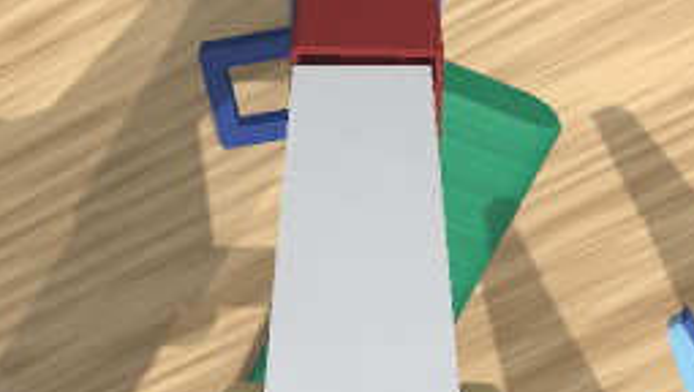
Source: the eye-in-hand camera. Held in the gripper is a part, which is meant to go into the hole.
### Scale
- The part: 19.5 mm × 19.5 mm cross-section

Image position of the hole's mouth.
(365, 117)
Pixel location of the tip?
(361, 125)
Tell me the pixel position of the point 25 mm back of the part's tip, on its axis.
(361, 209)
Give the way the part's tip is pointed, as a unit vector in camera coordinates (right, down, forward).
[0.00, -0.56, 0.83]
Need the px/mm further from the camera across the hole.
6.1
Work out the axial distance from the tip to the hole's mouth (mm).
3.7 mm
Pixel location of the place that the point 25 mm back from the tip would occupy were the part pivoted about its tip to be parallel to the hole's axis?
(361, 212)
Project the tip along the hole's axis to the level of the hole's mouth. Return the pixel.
(361, 114)
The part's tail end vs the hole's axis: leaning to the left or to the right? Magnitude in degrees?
0°
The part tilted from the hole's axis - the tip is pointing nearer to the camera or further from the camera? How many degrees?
further, 1°
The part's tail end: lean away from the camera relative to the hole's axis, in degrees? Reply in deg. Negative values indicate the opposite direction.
-1
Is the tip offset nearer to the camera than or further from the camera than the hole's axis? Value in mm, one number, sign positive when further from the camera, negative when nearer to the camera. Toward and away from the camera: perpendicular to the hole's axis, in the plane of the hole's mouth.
-0.6
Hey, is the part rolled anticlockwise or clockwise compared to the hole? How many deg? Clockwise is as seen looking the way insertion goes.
anticlockwise, 1°
